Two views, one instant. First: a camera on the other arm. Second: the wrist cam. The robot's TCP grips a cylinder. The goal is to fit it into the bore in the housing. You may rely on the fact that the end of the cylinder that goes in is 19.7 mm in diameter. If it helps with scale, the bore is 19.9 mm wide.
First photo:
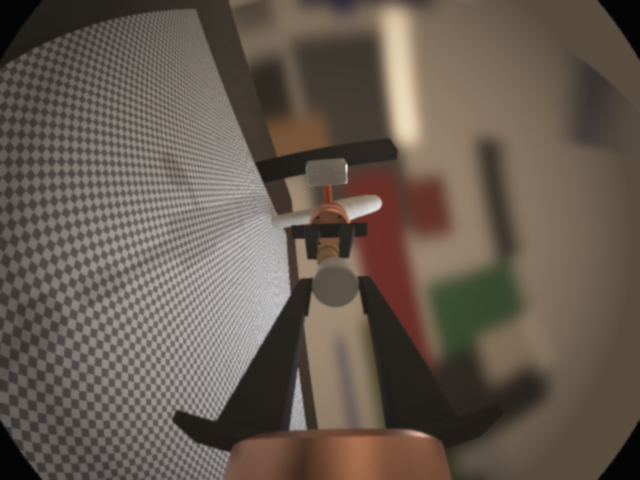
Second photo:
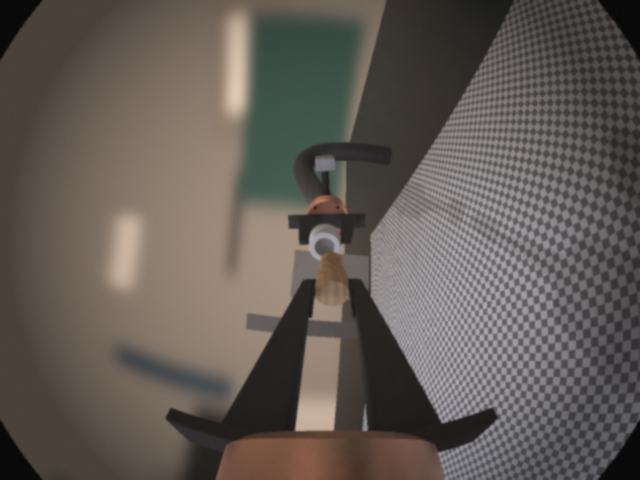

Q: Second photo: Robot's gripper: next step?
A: Swing the cylinder's rear end 5° toward the viewer, pivoting on its tip. Move the cylinder 6.4 mm to the left and 0.8 mm away from the viewer. Then slide it straight in.

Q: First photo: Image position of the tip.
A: (327, 262)

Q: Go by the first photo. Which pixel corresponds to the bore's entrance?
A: (334, 275)

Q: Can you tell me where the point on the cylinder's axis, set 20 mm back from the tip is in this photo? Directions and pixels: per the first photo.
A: (327, 257)

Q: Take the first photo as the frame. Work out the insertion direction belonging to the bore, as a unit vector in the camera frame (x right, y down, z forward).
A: [-0.05, 0.23, -0.97]

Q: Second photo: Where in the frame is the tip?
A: (331, 260)

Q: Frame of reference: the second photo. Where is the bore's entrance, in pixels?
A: (324, 247)

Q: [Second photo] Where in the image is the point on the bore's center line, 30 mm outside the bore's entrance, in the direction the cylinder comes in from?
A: (324, 261)

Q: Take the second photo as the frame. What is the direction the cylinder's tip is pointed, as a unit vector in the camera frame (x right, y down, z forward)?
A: [0.03, -0.44, 0.90]

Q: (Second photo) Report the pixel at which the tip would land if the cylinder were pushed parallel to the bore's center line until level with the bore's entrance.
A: (331, 246)

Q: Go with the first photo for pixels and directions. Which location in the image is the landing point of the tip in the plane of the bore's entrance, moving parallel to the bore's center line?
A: (326, 274)
